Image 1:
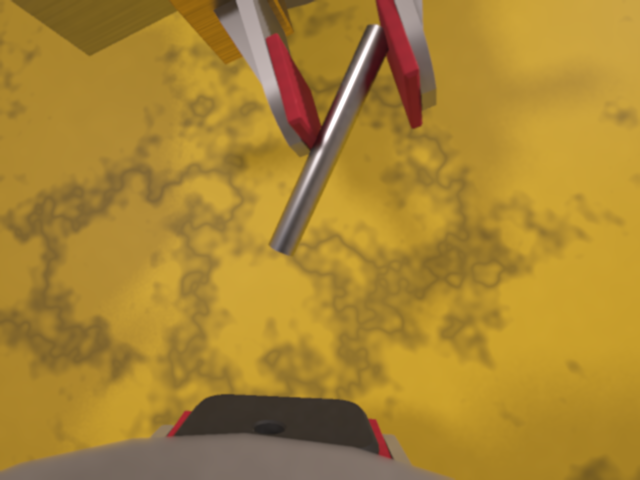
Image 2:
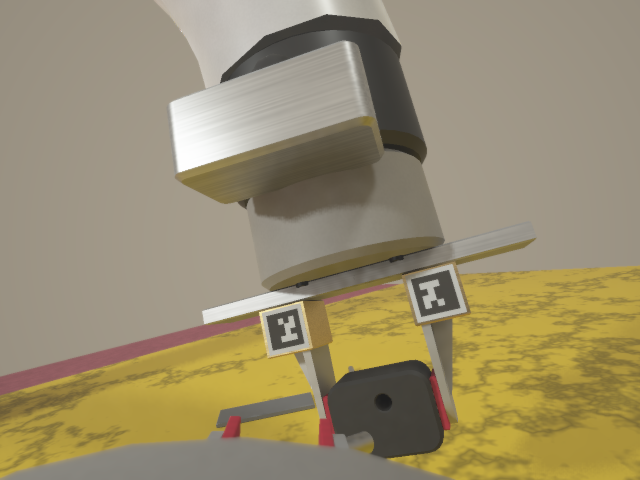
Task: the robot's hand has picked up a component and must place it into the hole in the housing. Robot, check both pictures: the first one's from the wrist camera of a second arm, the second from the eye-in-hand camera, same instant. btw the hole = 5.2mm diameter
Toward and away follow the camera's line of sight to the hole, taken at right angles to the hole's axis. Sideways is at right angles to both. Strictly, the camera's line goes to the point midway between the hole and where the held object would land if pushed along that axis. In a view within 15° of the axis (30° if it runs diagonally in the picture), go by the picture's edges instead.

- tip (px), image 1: (281, 250)
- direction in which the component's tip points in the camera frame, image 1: [-0.42, 0.90, 0.13]
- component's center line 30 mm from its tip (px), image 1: (355, 86)
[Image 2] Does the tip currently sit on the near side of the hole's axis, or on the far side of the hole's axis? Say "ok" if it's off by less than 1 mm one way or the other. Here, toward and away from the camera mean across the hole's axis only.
ok
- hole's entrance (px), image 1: (269, 426)
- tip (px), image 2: (365, 442)
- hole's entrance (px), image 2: (383, 402)
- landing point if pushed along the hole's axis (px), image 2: (383, 402)
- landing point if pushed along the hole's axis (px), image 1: (269, 427)
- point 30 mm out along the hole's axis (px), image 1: (280, 250)
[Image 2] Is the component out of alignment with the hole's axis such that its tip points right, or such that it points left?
right
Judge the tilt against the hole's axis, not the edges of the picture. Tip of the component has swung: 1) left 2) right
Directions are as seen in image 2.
2
